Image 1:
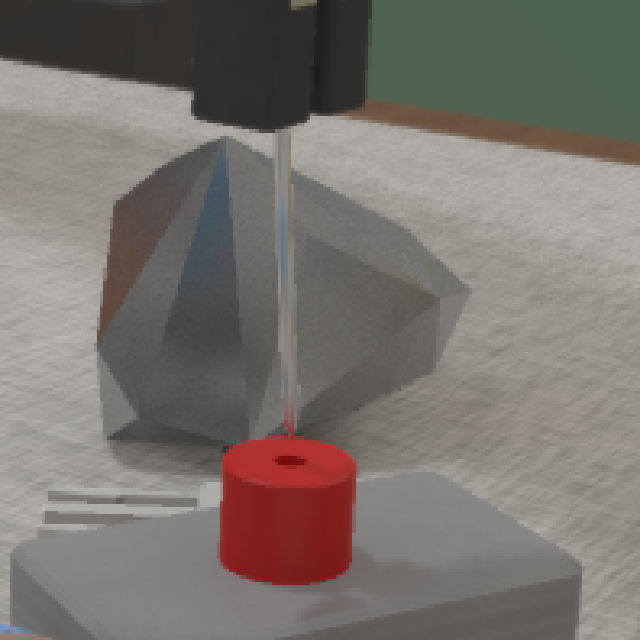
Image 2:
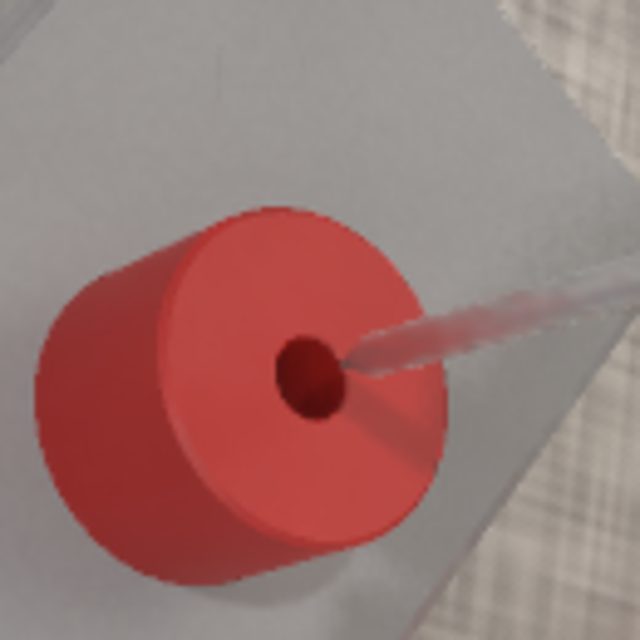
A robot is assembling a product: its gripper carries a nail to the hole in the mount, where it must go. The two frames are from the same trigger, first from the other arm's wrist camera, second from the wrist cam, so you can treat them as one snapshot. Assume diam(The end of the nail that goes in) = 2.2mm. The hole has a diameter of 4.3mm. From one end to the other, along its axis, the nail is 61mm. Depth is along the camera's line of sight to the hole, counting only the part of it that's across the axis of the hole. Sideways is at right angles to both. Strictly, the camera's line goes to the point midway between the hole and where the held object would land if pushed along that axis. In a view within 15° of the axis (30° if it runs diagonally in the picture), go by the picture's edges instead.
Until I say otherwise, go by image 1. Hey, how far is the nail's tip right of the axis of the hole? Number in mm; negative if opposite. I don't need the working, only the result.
+0.1
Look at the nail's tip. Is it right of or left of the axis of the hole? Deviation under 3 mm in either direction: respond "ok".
ok
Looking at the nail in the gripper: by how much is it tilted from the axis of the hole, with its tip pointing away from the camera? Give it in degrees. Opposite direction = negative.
+3
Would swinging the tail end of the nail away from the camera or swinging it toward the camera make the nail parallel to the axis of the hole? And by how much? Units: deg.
Away, 3°
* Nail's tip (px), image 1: [291, 439]
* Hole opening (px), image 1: [289, 460]
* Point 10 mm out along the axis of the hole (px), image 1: [293, 387]
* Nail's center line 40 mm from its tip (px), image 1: [281, 143]
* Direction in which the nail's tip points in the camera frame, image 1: [0.03, 0.95, 0.31]
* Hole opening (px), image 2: [312, 378]
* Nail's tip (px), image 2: [342, 364]
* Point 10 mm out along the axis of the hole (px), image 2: [419, 338]
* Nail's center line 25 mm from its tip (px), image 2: [617, 286]
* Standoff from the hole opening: 2.8 mm
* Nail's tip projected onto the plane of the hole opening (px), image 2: [313, 375]
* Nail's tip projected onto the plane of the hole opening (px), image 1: [290, 459]
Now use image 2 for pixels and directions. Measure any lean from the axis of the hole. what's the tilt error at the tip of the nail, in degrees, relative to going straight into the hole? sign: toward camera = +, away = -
-5°
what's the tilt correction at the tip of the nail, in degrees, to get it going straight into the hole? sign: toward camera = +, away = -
+5°
